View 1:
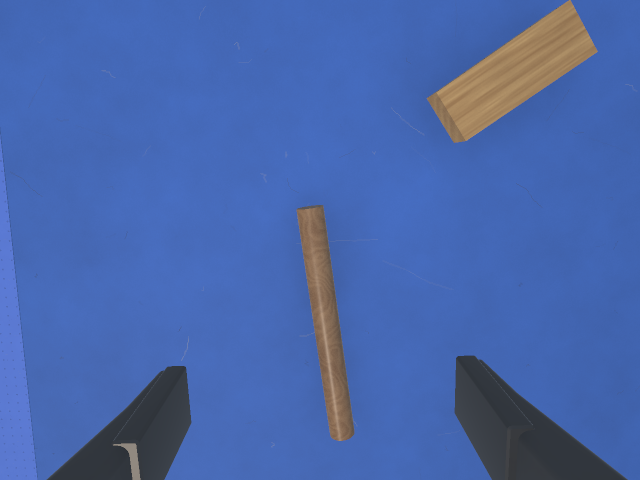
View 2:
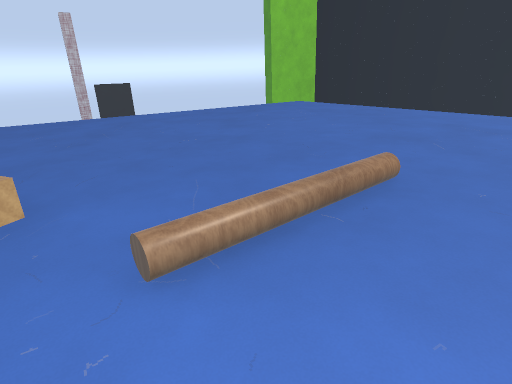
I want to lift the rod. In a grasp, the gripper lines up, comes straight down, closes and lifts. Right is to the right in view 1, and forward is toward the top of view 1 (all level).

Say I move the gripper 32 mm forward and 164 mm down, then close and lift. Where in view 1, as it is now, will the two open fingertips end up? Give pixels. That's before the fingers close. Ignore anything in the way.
(258, 217) and (376, 213)

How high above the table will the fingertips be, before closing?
8 mm

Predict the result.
It's held firmly, and lifts cleanly.
